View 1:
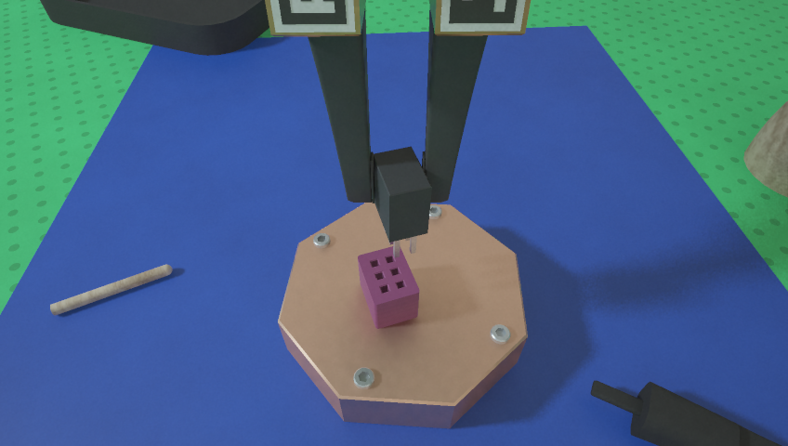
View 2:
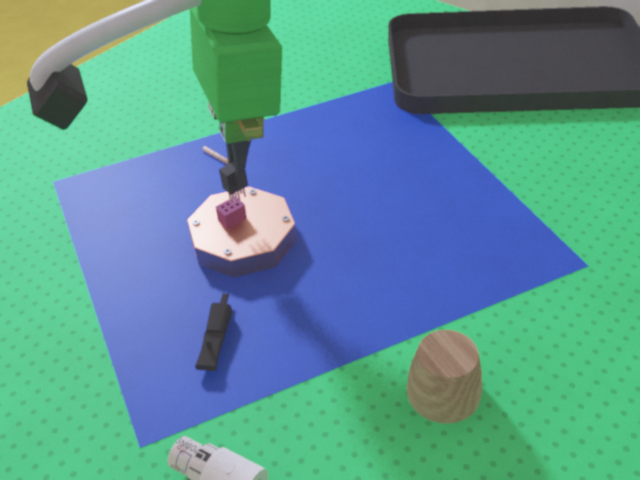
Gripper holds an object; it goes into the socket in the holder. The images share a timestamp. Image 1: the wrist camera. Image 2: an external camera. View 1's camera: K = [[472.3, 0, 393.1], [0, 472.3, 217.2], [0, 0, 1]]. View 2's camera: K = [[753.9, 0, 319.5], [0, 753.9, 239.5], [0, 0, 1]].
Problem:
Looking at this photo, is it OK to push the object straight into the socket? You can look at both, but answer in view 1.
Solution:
Not yet. Shift the object 4 mm to the left and 6 mm nearer to the camera. Then guide it straight in.
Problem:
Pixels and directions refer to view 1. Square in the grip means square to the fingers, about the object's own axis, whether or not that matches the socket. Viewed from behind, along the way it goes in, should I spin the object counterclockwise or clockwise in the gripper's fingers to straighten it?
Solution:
clockwise
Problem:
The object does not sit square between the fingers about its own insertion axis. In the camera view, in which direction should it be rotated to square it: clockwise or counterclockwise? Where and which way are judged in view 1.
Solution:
Clockwise
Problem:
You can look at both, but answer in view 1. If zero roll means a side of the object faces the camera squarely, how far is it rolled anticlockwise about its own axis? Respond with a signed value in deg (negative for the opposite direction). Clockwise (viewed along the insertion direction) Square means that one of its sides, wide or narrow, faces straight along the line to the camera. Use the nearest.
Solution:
+18
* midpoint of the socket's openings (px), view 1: (387, 273)
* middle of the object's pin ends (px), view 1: (399, 240)
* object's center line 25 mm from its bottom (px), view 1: (400, 182)
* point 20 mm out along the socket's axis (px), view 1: (386, 230)
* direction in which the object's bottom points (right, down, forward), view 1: [0.00, 0.65, 0.76]
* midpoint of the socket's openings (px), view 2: (230, 205)
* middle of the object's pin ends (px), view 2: (237, 198)
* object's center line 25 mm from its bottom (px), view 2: (232, 172)
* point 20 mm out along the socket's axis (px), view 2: (226, 185)
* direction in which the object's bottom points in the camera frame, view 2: [0.07, 0.71, 0.70]
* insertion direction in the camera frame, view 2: [0.04, 0.73, 0.69]
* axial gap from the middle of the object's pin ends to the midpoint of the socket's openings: 8 mm
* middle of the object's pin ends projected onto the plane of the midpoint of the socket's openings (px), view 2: (239, 206)
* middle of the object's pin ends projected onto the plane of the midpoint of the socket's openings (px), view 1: (399, 257)
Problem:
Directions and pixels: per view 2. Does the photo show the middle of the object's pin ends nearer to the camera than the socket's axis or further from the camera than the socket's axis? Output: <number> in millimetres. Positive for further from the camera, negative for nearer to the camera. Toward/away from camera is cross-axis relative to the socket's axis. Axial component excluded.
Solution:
-3
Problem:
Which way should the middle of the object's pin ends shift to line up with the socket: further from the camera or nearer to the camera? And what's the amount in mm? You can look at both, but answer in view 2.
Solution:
further, 3 mm
